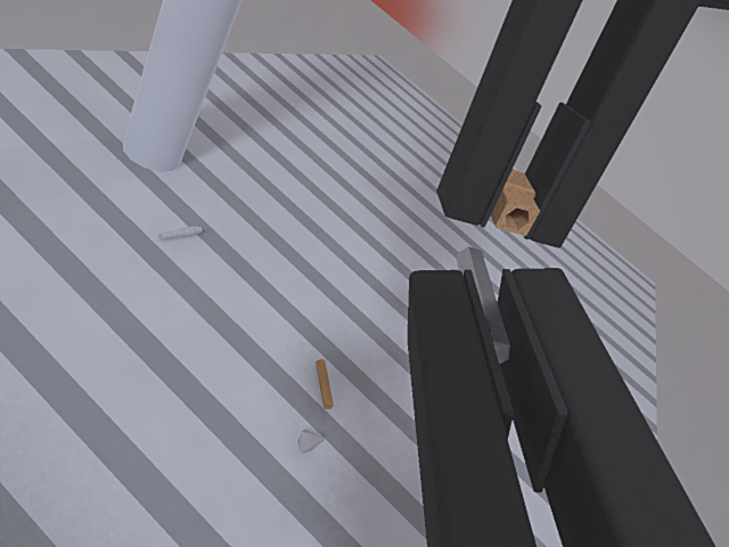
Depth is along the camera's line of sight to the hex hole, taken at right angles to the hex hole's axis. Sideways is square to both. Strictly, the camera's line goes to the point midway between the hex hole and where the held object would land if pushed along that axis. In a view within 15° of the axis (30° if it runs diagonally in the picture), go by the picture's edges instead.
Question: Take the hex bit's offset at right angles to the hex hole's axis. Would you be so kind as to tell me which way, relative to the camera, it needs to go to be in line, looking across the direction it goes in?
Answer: Away from the camera
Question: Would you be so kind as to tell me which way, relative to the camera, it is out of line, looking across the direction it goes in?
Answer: Toward the camera
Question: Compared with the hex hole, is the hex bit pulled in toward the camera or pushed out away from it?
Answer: Pulled in
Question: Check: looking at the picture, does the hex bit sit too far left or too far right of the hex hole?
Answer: Too far left
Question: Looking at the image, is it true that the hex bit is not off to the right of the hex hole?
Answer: Yes
